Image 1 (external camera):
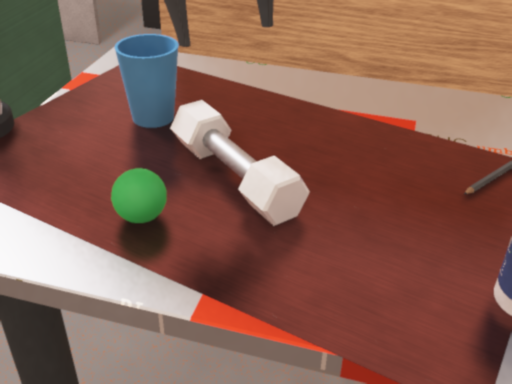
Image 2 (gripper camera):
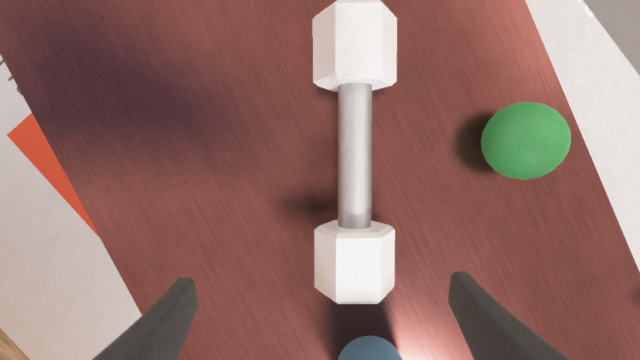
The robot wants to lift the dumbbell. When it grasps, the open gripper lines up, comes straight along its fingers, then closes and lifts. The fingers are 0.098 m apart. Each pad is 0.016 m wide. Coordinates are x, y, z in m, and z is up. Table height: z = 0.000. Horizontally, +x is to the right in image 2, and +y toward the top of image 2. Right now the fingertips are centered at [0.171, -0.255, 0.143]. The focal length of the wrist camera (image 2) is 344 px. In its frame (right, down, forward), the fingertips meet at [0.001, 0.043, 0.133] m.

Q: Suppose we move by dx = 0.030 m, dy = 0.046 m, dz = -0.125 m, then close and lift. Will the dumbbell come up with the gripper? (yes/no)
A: yes

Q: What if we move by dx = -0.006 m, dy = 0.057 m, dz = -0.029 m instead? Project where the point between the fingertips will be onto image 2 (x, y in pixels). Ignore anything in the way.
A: [308, 143]

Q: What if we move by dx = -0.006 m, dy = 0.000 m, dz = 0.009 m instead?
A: [306, 299]

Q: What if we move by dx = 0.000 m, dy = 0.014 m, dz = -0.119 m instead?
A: [321, 206]

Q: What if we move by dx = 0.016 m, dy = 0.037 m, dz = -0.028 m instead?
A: [357, 188]

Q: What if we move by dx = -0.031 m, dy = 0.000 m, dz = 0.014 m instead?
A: [234, 305]

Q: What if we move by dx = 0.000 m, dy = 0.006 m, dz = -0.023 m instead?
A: [322, 257]

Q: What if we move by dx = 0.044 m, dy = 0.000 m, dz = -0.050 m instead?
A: [404, 252]
